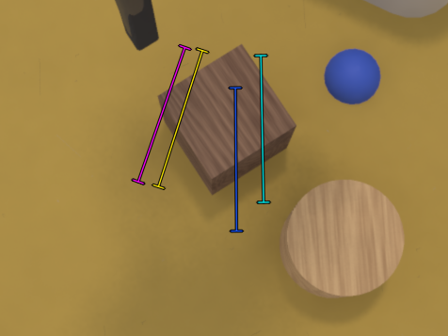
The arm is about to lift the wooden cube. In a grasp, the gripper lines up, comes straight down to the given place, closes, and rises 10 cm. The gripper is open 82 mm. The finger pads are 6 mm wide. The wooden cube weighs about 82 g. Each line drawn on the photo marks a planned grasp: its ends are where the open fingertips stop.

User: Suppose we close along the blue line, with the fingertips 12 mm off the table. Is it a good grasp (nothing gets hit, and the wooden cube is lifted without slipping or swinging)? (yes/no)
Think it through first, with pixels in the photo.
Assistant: Open fingertips: (235, 87) and (236, 231)
Way in: a finger hits the wooden cube at (244, 50).
Answer: no
